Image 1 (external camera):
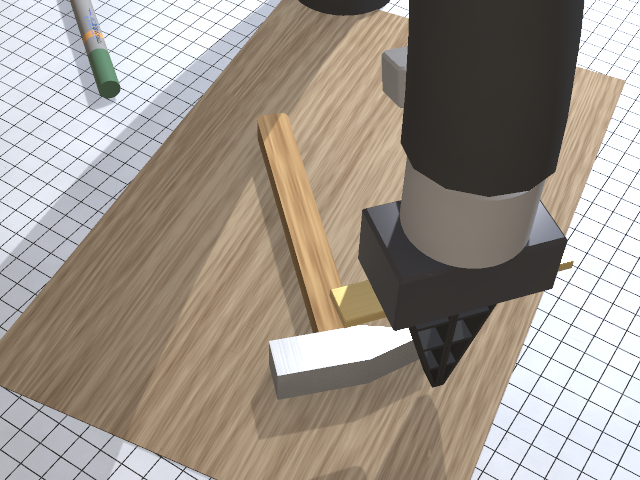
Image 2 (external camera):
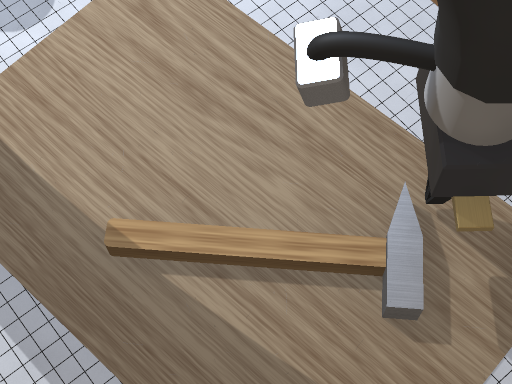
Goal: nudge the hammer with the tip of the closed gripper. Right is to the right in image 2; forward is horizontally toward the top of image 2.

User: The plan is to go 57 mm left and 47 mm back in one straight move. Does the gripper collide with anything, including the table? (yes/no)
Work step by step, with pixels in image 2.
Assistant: Path of the gripper's tip: (433, 199) to (359, 260)
Height above the table: 11 mm to 11 mm
After 15 mm, a finger hits the hammer at (415, 213).
Answer: yes
